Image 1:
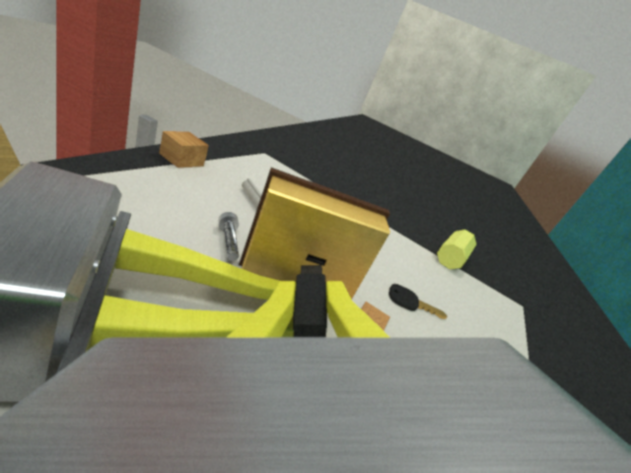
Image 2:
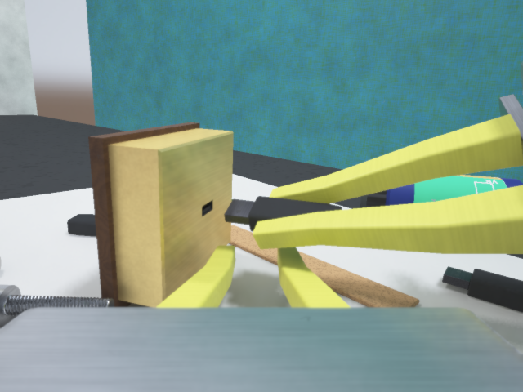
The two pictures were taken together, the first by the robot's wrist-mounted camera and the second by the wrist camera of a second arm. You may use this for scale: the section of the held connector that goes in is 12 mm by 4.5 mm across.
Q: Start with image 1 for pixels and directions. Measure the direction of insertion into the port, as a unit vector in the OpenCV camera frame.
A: [0.00, -0.50, 0.86]

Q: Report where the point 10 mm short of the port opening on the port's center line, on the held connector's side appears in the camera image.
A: (316,269)

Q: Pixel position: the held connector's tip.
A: (311,268)

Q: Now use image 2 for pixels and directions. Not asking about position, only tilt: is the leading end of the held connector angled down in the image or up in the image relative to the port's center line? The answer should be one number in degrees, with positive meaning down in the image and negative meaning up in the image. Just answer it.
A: +1

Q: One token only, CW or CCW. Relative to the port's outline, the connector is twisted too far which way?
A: CCW

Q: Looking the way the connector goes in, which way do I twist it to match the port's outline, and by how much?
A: Clockwise, 21°

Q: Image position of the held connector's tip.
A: (229,210)

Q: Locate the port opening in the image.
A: (207,208)

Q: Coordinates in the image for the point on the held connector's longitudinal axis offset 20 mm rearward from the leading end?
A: (271,215)

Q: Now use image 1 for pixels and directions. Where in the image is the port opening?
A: (316,260)

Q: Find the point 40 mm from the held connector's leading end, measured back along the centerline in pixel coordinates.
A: (310,316)

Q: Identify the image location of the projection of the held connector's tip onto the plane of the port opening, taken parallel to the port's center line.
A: (311,256)

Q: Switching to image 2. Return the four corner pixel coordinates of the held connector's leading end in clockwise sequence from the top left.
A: (233,198), (234,206), (225,222), (223,214)

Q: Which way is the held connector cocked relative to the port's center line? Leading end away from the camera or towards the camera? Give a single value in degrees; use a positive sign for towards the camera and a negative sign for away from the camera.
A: -1

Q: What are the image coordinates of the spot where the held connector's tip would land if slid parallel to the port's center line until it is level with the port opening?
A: (204,206)

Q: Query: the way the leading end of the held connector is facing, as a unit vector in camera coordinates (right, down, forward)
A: [-0.96, -0.11, 0.27]

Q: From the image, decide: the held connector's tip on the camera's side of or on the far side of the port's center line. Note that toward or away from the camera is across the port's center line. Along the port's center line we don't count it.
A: Camera's side

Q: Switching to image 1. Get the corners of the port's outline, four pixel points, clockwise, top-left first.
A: (307,253), (327,259), (324,266), (305,260)

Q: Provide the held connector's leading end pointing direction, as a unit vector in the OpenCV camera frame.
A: [0.01, -0.49, 0.87]

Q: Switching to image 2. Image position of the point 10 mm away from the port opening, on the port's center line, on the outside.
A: (227,210)

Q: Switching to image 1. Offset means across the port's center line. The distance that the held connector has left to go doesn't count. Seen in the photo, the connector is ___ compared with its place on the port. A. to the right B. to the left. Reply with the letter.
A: B
